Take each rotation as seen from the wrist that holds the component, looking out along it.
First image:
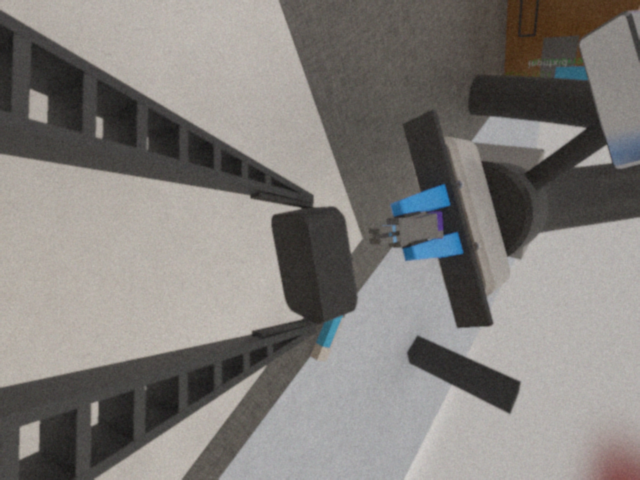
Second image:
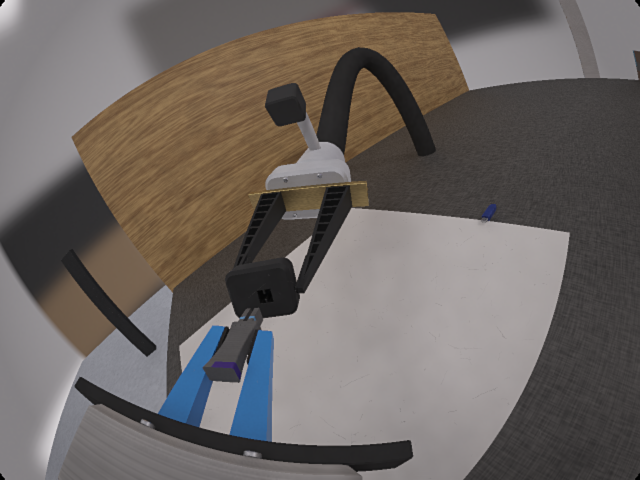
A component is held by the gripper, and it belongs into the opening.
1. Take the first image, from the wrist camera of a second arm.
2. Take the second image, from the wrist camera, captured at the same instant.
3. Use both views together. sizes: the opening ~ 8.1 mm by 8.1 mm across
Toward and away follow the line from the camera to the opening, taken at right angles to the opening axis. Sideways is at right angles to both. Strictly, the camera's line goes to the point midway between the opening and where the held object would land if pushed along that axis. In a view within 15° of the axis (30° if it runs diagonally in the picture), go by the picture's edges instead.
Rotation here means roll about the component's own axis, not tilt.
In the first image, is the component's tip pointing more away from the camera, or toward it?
toward
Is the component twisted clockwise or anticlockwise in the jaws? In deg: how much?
anticlockwise, 12 degrees
